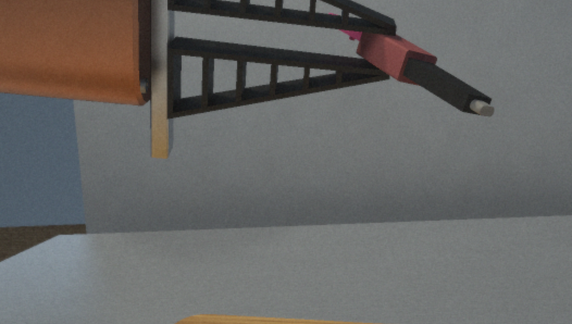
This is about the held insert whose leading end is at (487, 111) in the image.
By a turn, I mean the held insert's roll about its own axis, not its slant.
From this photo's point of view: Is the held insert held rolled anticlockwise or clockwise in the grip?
Clockwise
